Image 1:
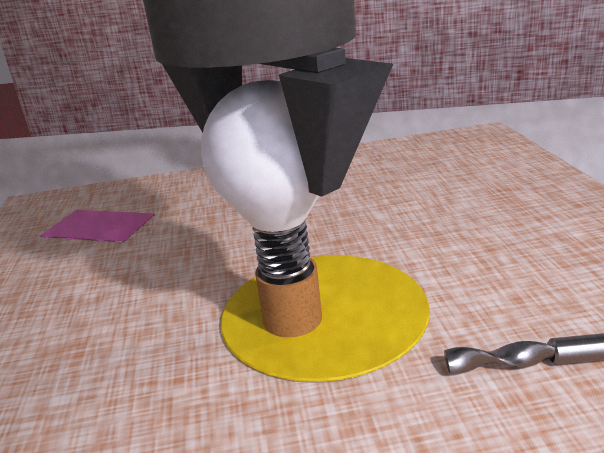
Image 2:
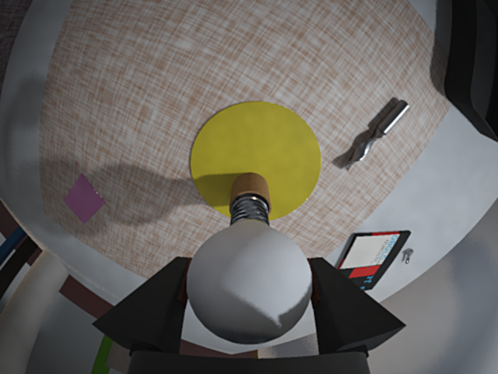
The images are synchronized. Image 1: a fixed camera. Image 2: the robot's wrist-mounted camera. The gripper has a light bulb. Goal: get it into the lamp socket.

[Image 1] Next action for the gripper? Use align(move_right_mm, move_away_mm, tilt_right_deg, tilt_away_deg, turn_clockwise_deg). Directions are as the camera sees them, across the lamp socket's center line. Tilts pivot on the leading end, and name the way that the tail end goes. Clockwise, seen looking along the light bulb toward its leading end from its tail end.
align(0.3, -0.2, 0, 0, 0)

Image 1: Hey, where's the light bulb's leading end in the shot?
(284, 266)

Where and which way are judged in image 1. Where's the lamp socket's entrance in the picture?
(286, 269)

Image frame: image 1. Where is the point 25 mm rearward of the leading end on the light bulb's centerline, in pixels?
(278, 220)

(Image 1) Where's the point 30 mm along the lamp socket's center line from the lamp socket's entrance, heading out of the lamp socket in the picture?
(278, 214)

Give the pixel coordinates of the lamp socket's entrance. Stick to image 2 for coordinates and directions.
(250, 209)

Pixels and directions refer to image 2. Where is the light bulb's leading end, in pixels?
(249, 210)

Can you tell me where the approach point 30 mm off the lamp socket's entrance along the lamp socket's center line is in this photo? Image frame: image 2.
(250, 238)

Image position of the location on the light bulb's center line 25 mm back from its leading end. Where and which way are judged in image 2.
(249, 235)

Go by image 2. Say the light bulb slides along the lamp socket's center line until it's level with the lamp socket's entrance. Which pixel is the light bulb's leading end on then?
(249, 209)

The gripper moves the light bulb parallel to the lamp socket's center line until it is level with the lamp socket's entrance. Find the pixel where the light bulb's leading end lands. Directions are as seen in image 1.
(285, 269)
